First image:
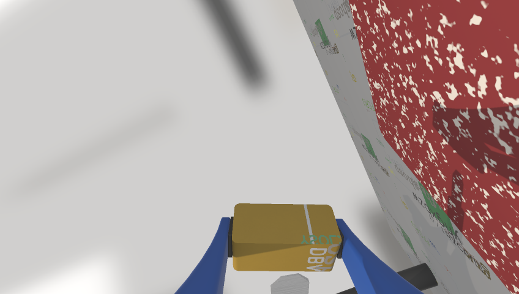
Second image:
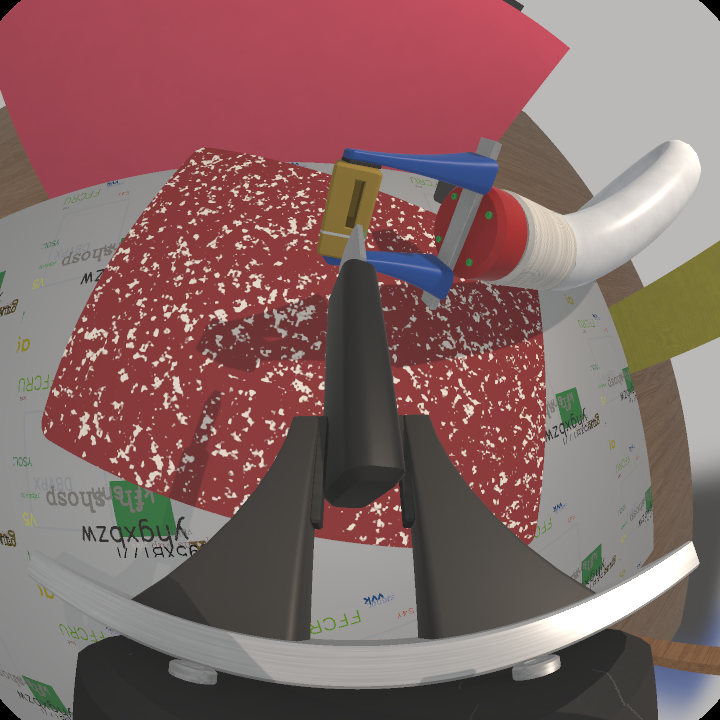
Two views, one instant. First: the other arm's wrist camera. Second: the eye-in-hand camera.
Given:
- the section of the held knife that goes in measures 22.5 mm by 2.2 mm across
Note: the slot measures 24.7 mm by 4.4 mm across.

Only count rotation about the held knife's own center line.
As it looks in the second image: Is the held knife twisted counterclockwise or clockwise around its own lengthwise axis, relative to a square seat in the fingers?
clockwise
